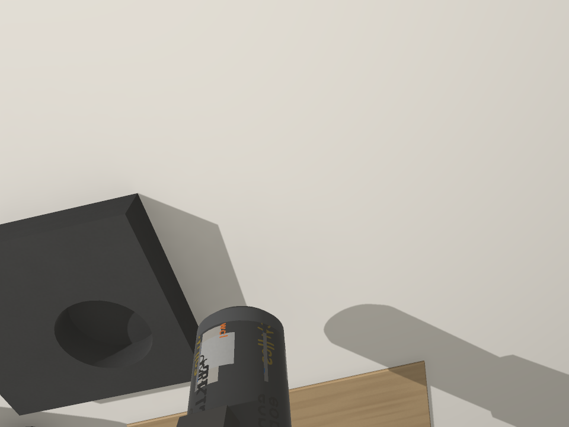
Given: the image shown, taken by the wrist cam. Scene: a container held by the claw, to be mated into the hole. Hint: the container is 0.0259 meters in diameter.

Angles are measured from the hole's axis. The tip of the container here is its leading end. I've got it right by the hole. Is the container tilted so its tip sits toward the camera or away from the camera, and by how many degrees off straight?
Tip toward the camera, 9°
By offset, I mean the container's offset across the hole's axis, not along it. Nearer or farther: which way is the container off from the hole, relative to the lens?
Nearer
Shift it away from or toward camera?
Away
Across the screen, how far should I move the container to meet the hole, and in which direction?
40.5 mm to the left
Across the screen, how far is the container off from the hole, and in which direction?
40.5 mm to the right
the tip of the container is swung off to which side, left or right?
left
